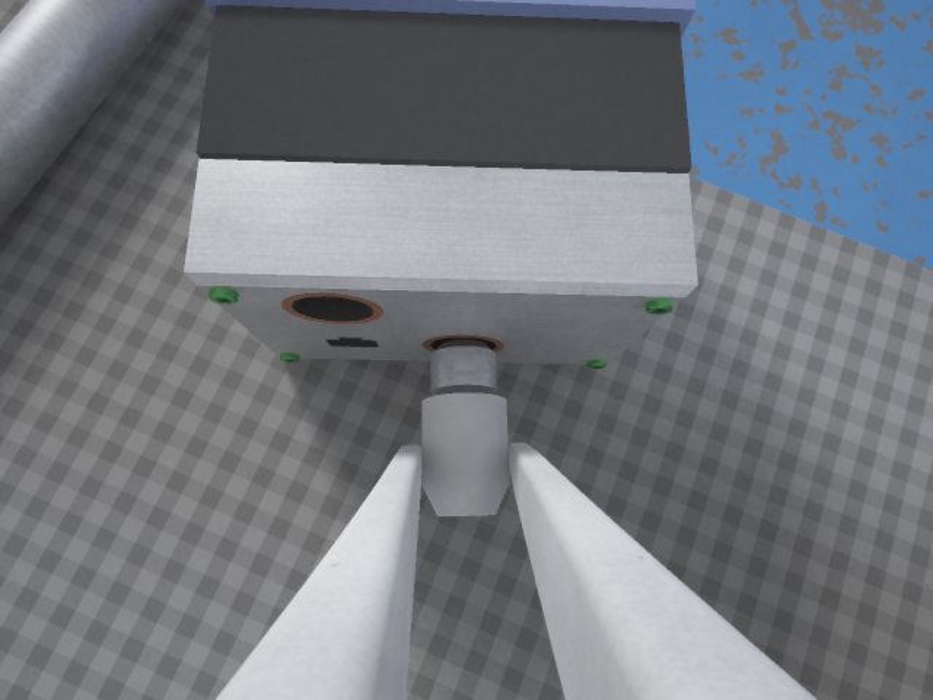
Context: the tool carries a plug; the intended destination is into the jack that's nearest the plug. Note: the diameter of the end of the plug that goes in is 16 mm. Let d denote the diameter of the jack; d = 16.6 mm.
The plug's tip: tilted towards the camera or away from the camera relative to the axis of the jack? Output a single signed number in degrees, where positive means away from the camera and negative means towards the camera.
3
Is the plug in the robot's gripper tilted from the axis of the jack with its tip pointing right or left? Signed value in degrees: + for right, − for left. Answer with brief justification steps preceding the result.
Tip at (463, 346)
30 mm back along its center line: (465, 469)
If it were straight, that would be at (461, 470)
The difference has a component of 4.4 px right
At about 4.28 px/mm, that's 4.4 / 4.28 = 1.0 mm
Its rear end leans asin(1.0 / 30) = 2° that way, so its tip points left
Answer: -2
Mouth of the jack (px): (463, 345)
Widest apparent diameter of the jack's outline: 66 px
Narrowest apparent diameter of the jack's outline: 17 px
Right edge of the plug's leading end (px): (485, 345)
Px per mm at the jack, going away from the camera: 1.0
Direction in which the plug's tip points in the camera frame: [-0.02, -0.96, 0.29]
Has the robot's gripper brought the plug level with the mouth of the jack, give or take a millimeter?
Yes
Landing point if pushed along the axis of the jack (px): (463, 344)
